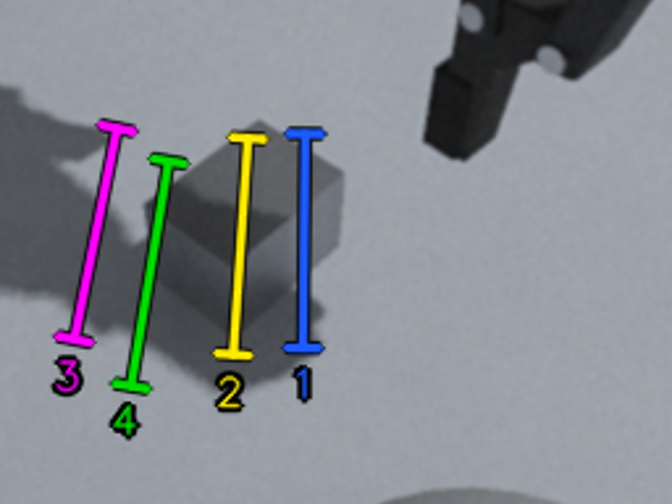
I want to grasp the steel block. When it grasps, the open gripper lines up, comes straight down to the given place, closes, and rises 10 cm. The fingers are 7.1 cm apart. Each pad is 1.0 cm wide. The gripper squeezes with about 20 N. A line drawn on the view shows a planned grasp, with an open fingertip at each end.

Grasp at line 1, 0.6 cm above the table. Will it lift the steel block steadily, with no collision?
No.
